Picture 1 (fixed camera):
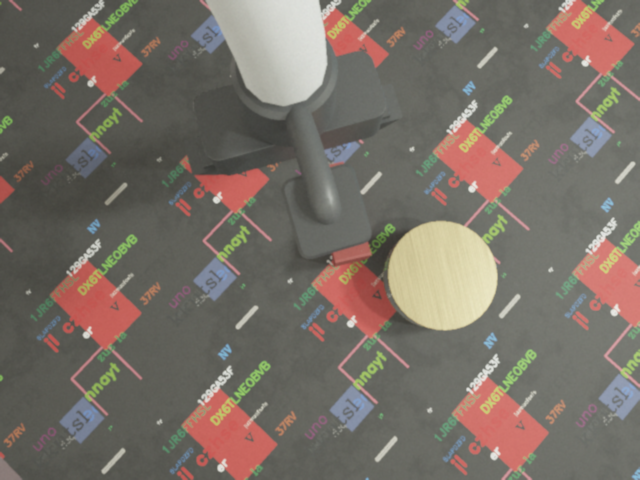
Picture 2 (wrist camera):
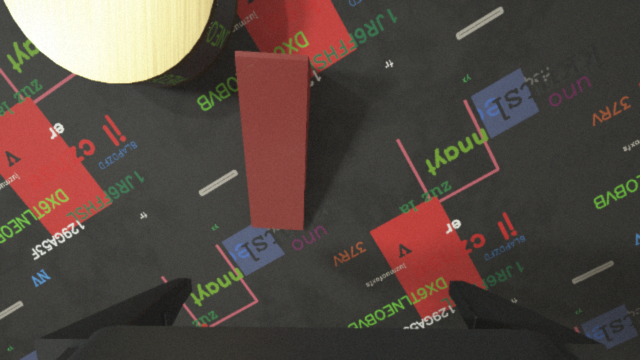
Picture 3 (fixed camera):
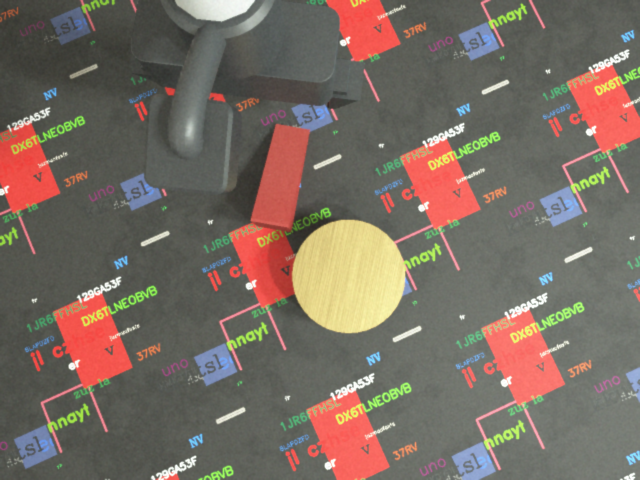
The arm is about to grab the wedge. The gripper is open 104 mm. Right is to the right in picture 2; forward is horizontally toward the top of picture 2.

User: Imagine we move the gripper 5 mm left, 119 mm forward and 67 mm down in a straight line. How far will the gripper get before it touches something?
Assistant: About 86 mm
